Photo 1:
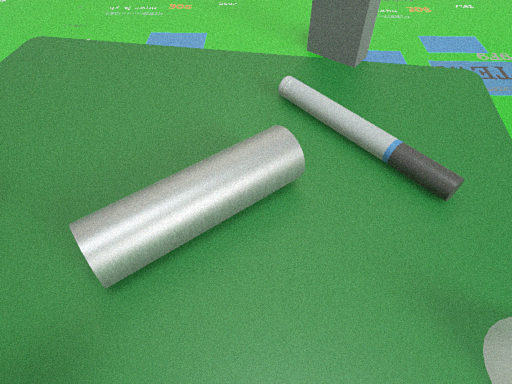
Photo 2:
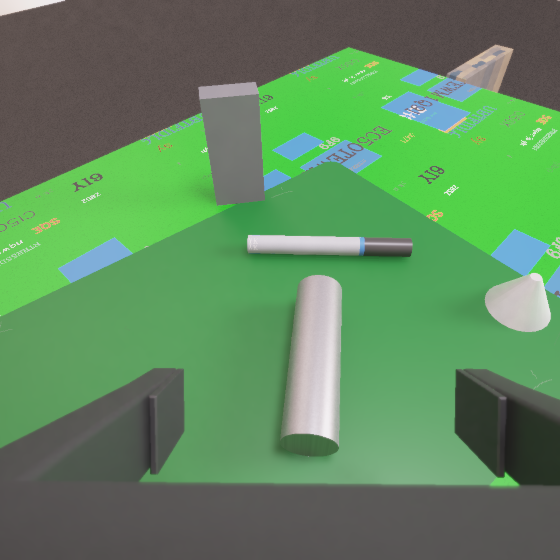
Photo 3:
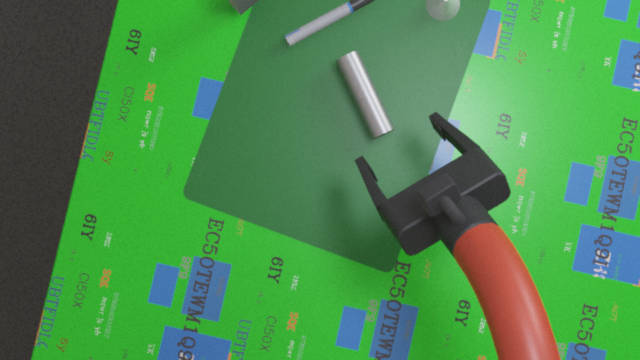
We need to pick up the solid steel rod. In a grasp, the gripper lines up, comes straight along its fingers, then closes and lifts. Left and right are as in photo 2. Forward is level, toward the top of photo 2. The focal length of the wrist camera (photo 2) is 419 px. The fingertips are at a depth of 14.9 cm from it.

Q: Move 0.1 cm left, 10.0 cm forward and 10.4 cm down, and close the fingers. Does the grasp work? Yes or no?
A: Yes
